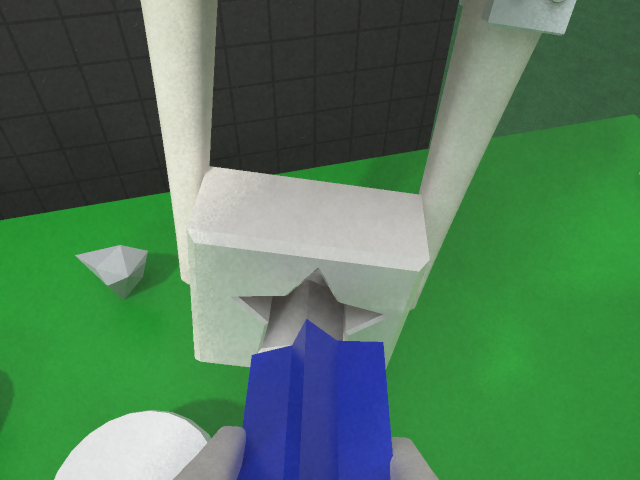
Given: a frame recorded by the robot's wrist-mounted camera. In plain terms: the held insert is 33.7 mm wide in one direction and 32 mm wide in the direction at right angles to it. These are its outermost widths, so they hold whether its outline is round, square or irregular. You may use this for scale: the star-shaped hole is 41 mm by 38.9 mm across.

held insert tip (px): (320, 360)
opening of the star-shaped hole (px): (308, 322)
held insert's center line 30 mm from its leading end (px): (318, 478)
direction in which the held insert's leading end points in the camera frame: [0.02, -0.69, 0.72]
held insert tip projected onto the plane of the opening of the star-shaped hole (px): (323, 312)
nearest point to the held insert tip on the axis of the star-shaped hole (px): (304, 369)
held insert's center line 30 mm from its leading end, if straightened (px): (313, 479)
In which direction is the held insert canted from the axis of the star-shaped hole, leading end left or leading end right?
left
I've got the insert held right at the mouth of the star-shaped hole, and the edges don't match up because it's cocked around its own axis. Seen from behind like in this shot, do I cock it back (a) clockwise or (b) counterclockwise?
a
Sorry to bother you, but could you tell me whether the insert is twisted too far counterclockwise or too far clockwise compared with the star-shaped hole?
Counterclockwise
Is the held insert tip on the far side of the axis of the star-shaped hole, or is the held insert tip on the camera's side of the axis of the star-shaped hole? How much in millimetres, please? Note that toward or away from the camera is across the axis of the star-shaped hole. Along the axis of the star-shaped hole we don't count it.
camera's side, 4.8 mm
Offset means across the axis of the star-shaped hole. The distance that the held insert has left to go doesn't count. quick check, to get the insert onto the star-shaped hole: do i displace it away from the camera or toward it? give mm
away from the camera, 4.8 mm
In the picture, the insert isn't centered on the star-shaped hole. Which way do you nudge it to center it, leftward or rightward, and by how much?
Leftward, 4.1 mm
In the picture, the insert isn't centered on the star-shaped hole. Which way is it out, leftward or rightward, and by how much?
Rightward, 4.1 mm
